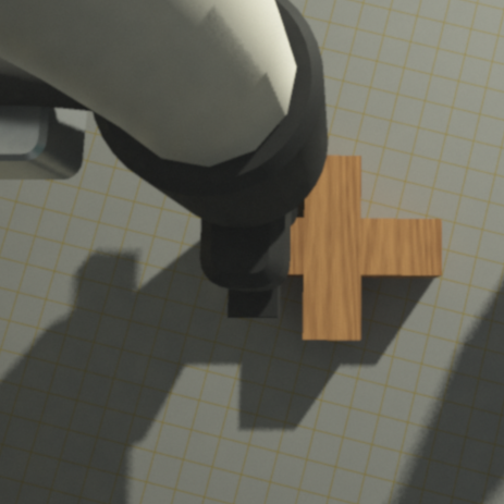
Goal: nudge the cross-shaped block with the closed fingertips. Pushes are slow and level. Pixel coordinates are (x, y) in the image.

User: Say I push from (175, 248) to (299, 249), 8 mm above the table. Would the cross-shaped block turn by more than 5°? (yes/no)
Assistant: no
